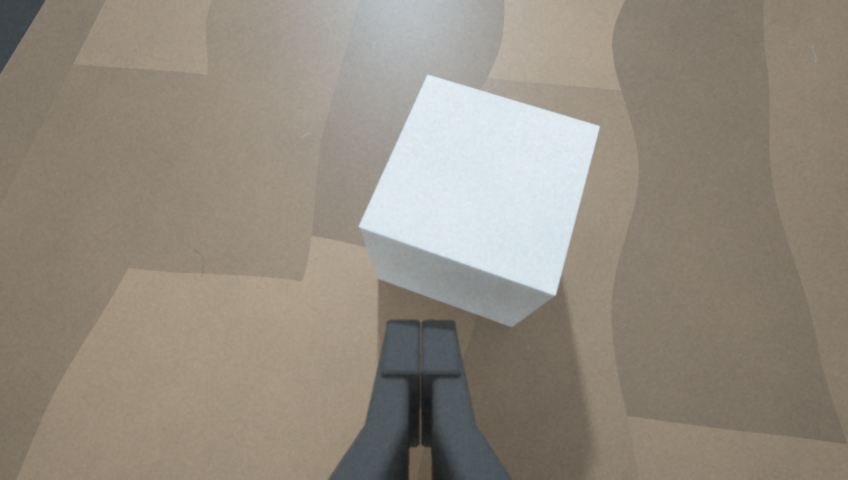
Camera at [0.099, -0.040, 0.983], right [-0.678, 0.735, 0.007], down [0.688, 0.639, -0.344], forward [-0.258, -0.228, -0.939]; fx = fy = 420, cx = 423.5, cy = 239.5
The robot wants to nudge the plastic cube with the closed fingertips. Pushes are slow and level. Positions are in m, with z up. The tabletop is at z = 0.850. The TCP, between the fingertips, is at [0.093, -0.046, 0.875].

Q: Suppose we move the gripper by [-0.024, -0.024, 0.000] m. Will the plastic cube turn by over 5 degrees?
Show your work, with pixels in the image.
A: The push goes from [420, 356] to [415, 228].
In the image, it goes mostly up.
The center of mass is at [473, 212].
The push's line passes left of the center of mass.
Pushing up, left of the center of mass, turns it clockwise.
Answer: Yes.
